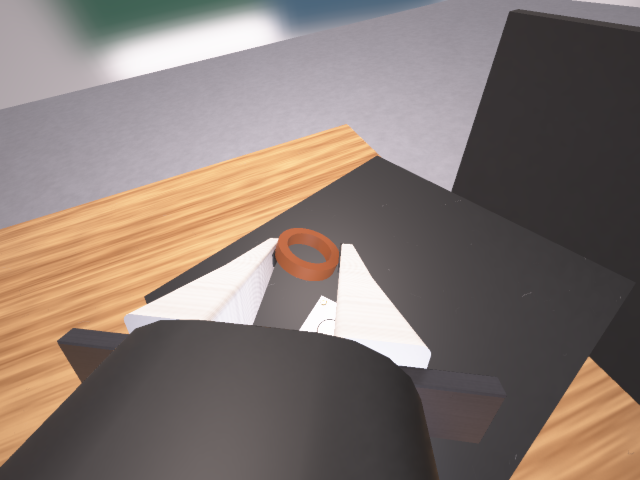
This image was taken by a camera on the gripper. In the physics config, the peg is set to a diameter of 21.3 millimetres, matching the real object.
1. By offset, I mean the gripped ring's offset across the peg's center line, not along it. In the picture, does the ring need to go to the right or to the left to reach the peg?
It needs to go to the right.
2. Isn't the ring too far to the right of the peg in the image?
No
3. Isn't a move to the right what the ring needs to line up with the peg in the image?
Yes
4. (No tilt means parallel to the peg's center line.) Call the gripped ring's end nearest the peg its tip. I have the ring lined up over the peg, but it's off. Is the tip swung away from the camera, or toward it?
Toward the camera.
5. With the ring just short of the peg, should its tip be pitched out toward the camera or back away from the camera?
Back away from the camera
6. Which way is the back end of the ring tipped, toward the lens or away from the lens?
Away from the lens
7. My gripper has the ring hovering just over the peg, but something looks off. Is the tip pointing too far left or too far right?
Too far left.
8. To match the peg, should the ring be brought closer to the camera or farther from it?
Closer
